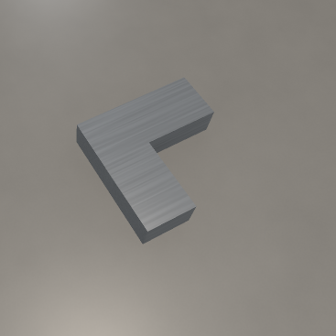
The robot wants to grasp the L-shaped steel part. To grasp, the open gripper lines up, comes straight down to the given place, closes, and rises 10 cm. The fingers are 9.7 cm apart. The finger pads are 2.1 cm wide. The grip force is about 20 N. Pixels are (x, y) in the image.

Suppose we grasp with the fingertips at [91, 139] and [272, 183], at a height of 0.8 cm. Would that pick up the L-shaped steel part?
No
